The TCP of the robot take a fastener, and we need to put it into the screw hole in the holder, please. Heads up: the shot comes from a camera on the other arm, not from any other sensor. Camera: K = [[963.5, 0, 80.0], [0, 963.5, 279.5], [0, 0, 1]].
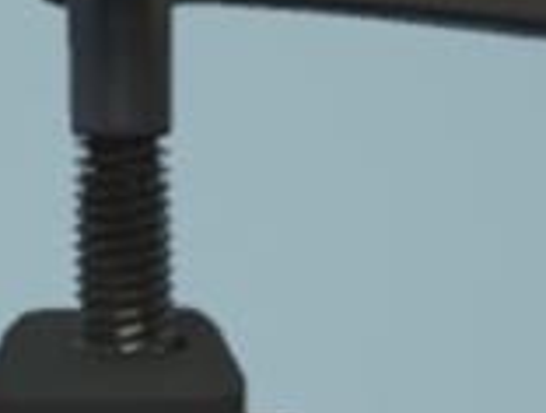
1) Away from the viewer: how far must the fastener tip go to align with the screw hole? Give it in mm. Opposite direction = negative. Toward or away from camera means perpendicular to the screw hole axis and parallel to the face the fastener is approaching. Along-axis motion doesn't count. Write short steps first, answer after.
Tip at (125, 347), screw hole at (138, 343)
Gap along the axis ≈ 0.2 mm
Pushed straight in, it lands at (125, 348)
Its miss has a component of 5.3 px toward the viewer
Scale that way ≈ 2.45 px/mm
Offset = 5.3 / 2.45 = 2.2 mm
Answer: 2.2
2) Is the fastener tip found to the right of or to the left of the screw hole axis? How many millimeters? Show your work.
Tip at (125, 347), screw hole at (138, 343)
Gap along the axis ≈ 0.2 mm
Pushed straight in, it lands at (125, 348)
Its miss has a component of 12.9 px to the left
Scale that way ≈ 10.23 px/mm
Offset = 12.9 / 10.23 = 1.3 mm
Answer: left, 1.3 mm
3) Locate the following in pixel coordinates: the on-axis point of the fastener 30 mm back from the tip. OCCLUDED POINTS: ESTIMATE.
(119, 28)
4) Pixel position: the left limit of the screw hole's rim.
(86, 343)
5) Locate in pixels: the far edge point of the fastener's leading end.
(125, 335)
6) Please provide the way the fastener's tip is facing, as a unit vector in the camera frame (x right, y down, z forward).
[0.02, 0.98, 0.17]
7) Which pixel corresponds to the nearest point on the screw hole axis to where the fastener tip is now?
(138, 341)
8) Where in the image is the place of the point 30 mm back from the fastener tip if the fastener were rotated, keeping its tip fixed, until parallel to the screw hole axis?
(119, 28)
